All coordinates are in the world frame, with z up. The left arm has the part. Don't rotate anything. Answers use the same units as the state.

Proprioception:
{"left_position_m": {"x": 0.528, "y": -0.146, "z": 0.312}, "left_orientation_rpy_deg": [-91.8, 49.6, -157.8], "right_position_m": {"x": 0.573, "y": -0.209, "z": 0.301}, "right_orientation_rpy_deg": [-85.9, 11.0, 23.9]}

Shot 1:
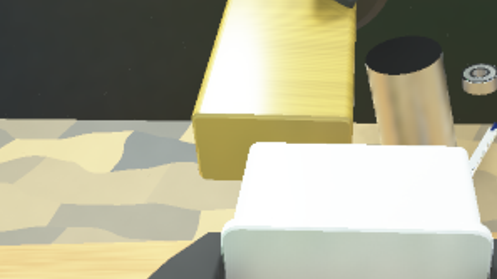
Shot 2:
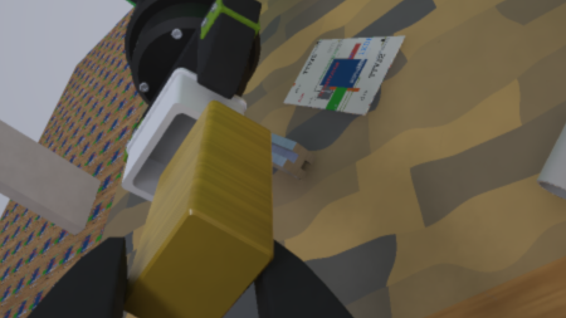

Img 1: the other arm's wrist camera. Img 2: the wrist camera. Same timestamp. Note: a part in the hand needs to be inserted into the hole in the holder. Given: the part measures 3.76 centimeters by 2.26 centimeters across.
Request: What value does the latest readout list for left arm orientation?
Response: [-91.8, 49.6, -157.8]
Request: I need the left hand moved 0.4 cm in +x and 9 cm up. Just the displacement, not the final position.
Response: {"x": 0.004, "y": 0.000, "z": 0.090}
